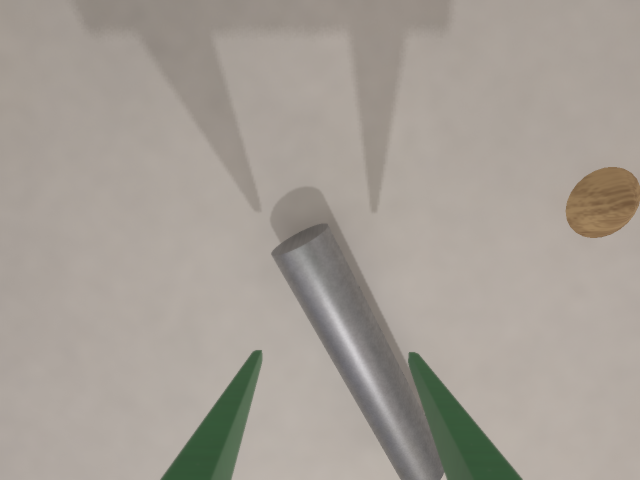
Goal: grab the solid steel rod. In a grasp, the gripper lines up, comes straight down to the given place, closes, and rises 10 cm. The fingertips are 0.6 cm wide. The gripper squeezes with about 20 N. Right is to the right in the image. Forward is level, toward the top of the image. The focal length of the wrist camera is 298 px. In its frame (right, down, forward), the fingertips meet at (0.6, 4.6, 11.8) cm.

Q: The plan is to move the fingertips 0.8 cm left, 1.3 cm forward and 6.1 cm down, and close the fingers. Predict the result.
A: It swings in the fingers, since they grip too far from its center of mass.

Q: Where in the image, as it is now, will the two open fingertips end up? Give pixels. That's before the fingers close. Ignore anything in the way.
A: (269, 266) and (368, 267)

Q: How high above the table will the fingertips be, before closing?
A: 0.8 cm

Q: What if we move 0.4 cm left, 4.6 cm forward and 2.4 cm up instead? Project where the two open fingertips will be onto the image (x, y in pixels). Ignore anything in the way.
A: (220, 270) and (430, 272)

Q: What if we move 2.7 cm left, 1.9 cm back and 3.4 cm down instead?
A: (226, 342) and (336, 344)
